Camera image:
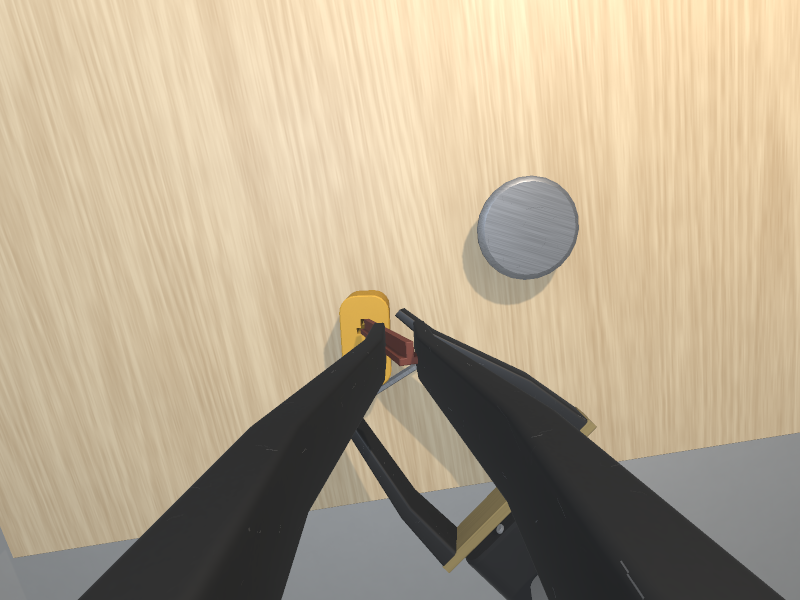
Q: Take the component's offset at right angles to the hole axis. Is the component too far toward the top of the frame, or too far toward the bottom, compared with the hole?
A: Too far toward the top

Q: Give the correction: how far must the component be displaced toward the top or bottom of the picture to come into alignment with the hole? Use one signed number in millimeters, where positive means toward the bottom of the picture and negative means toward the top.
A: +2.8 mm

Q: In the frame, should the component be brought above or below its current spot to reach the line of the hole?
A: Below

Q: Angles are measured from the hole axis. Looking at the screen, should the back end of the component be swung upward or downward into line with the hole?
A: downward

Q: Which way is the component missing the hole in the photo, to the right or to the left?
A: It's missing it to the right.

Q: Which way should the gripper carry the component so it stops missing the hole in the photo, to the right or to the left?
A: It should carry it to the left.

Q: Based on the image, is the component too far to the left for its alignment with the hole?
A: No

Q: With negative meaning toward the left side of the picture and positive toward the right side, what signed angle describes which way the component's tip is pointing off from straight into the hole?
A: -16°

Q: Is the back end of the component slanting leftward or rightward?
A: It slants rightward.

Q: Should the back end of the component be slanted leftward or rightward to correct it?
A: It should be slanted leftward.
